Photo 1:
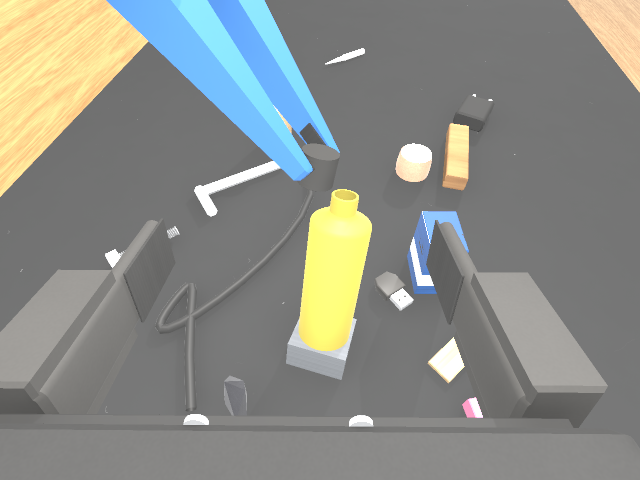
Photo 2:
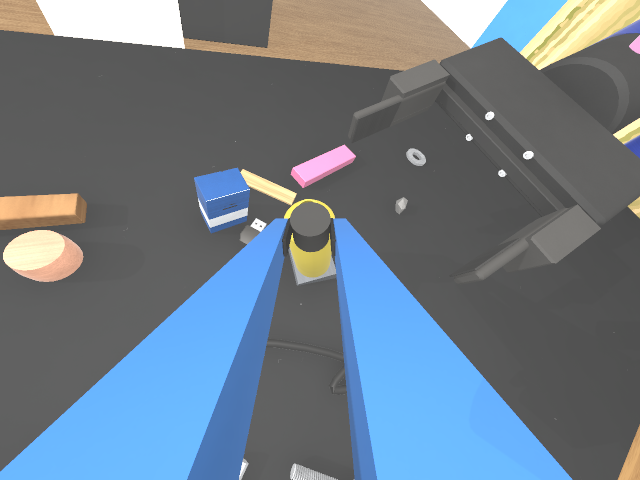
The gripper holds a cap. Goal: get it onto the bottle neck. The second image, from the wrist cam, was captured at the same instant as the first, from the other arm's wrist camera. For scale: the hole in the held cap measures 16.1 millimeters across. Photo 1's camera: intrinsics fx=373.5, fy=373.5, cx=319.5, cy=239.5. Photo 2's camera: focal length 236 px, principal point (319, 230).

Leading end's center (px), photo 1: (314, 182)
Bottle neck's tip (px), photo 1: (345, 195)
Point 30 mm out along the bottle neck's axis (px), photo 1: (354, 138)
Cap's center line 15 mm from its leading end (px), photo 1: (320, 156)
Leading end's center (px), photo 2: (311, 236)
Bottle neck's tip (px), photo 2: (308, 209)
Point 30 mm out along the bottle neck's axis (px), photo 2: (305, 177)
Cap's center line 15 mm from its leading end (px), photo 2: (310, 221)
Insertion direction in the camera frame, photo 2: [0.00, 0.41, 0.91]
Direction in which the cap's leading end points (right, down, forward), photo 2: [0.00, 0.50, 0.87]
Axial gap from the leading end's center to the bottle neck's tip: 2.0 mm
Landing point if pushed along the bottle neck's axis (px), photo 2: (311, 237)
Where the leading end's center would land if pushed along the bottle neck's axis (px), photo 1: (314, 186)

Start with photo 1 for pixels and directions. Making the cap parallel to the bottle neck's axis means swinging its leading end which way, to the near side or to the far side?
Near side

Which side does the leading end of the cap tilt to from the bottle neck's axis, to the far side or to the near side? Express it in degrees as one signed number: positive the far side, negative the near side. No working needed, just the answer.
+3

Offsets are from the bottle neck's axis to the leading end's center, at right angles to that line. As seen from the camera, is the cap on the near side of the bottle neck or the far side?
far

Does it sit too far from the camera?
Yes.

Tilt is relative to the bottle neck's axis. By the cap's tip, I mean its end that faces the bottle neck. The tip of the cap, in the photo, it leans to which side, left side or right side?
left

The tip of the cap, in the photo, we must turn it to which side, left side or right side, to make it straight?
right
